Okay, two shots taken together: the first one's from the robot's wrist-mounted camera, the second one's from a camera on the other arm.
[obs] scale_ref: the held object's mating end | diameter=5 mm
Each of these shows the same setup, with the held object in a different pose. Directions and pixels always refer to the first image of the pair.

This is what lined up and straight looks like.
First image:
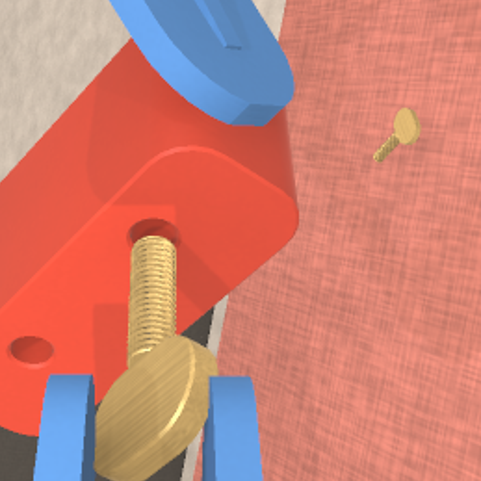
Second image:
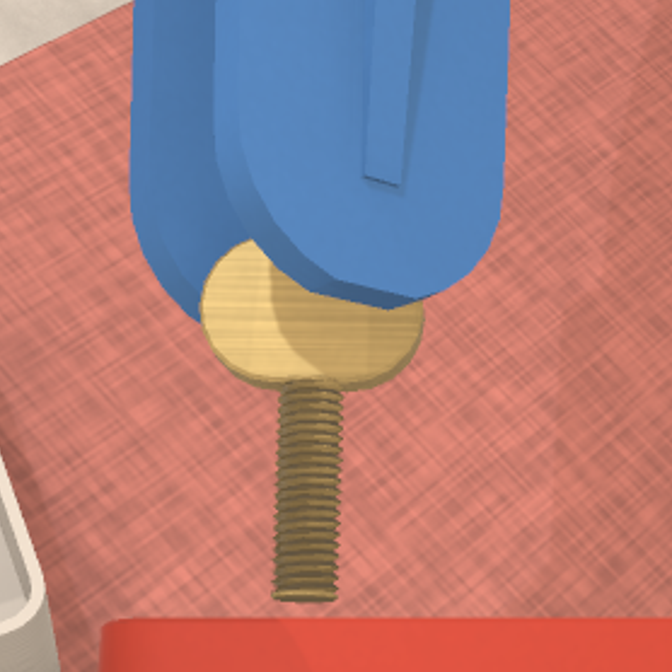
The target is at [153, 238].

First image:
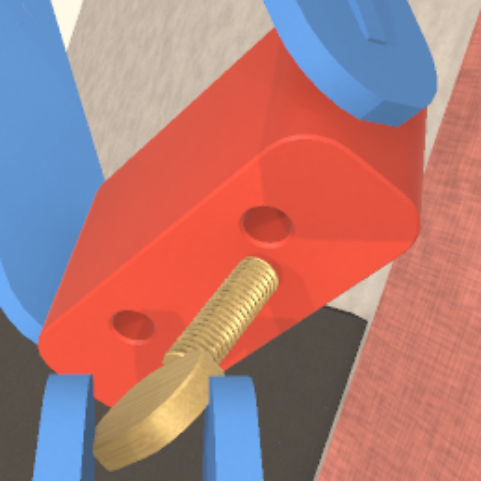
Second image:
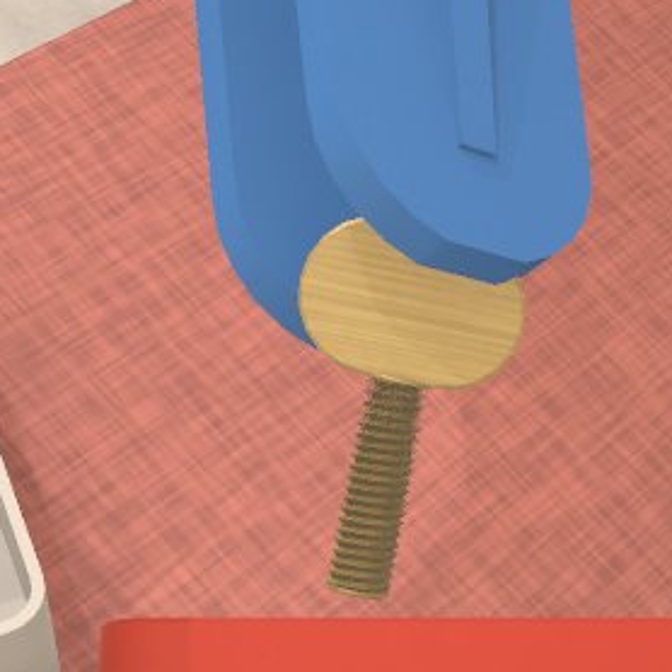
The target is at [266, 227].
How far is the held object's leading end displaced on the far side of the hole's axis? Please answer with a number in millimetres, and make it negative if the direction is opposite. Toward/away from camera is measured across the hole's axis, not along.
4.3

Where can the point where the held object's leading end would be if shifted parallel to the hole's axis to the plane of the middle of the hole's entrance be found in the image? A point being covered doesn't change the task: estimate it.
[262, 256]

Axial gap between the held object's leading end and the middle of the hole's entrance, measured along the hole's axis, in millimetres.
2.8 mm

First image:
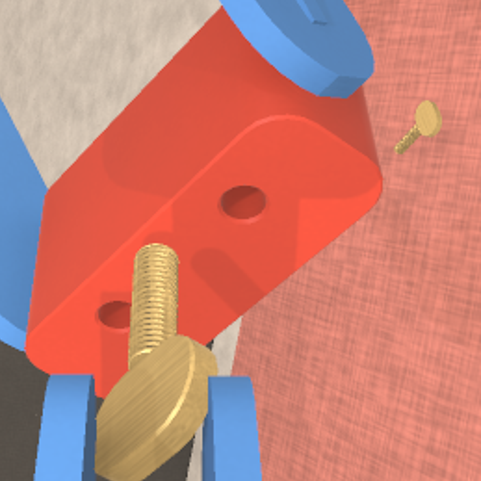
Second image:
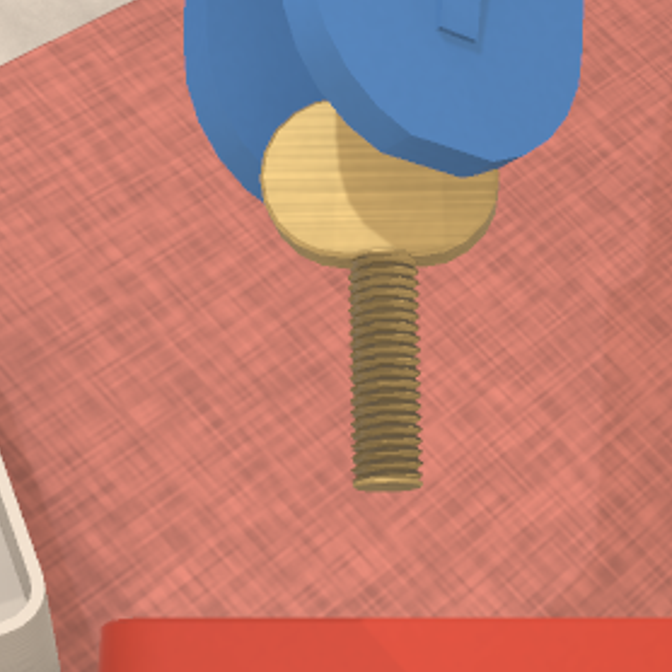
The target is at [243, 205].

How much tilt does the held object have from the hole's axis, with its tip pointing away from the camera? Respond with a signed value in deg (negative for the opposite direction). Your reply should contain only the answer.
3

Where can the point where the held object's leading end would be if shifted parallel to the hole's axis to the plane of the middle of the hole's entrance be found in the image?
[157, 206]

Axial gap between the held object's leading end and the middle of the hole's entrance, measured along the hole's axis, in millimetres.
8.8 mm

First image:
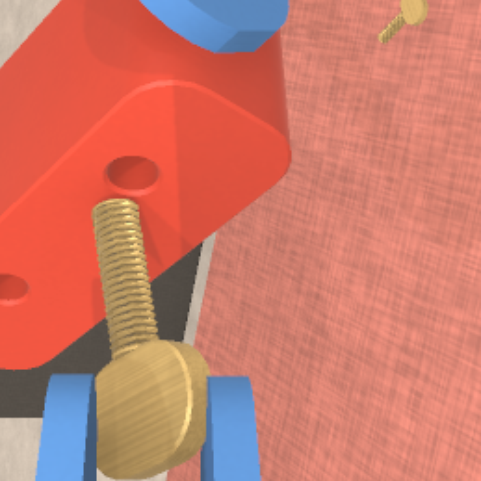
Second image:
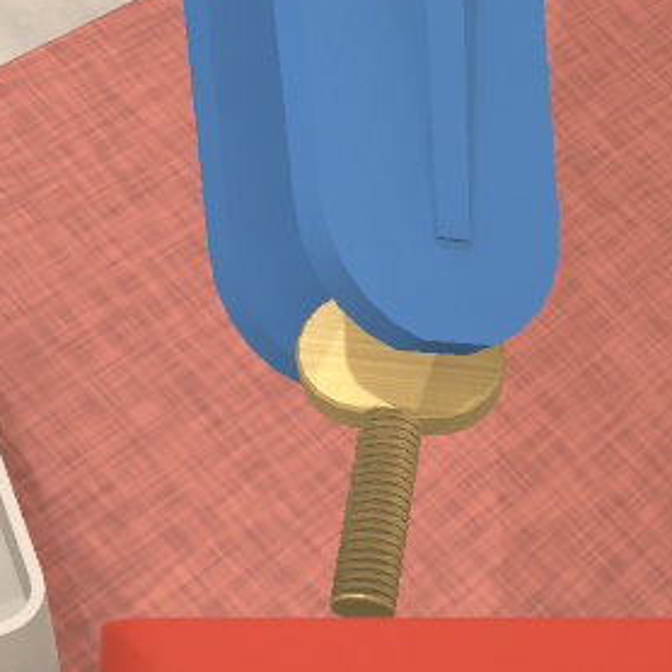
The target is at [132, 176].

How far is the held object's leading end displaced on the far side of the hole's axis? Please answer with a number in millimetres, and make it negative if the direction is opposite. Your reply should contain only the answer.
3.8

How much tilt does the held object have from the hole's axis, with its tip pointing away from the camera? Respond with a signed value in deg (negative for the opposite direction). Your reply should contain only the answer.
-14

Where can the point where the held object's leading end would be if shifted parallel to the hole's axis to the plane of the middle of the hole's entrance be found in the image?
[114, 199]

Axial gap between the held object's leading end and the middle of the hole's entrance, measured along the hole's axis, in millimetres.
1.2 mm

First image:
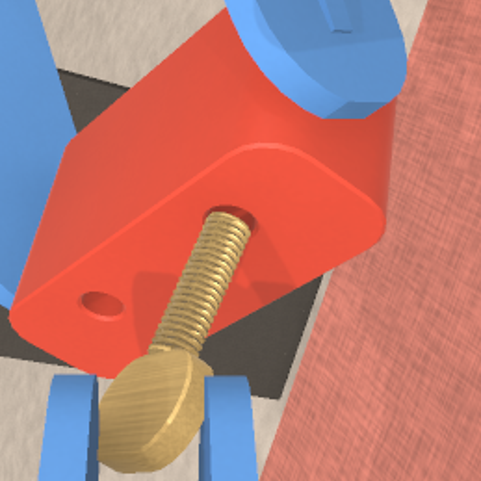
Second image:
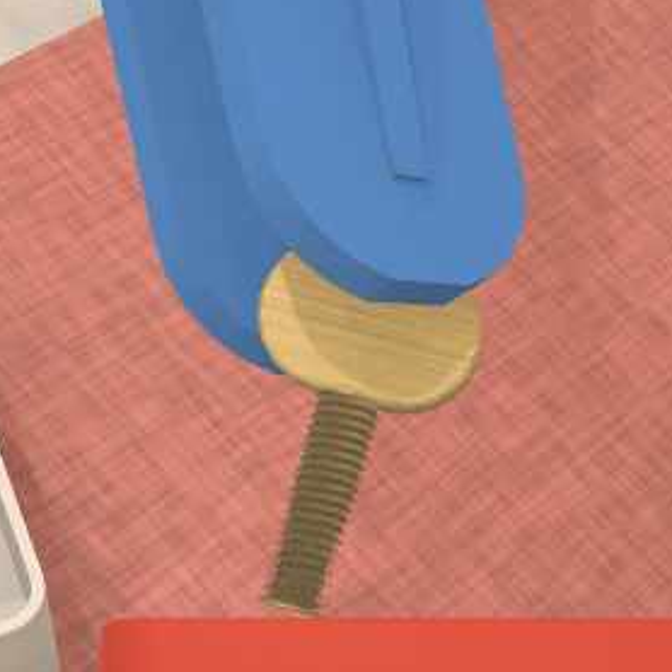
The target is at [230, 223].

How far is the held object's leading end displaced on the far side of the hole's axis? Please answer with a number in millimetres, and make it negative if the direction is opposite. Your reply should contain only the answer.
-1.2

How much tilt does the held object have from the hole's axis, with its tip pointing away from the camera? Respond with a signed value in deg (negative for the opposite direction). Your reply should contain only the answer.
-11

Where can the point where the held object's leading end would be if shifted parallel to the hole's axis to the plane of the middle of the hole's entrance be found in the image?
[230, 216]

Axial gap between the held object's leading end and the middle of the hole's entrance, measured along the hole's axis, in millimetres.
1.1 mm

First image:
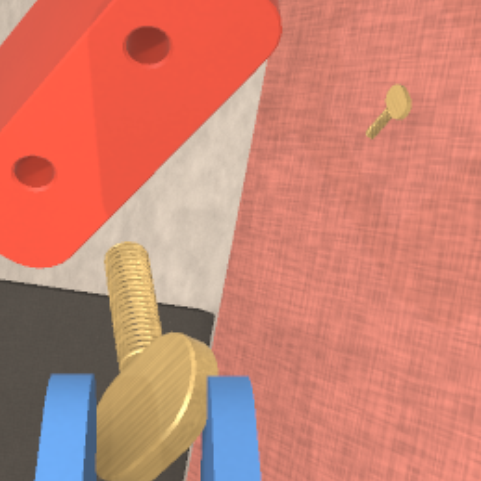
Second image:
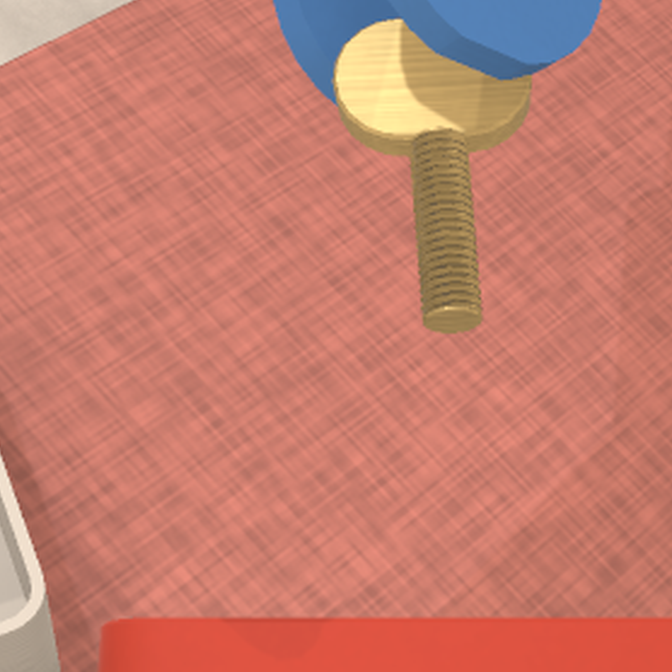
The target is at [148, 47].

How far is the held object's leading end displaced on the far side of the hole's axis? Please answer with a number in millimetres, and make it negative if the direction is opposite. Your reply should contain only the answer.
11.6

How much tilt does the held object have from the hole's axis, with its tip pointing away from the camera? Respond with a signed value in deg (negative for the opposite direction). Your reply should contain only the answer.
1

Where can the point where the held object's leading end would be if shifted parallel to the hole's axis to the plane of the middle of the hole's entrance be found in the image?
[132, 125]

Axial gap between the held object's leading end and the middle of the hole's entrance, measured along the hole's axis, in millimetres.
24.8 mm
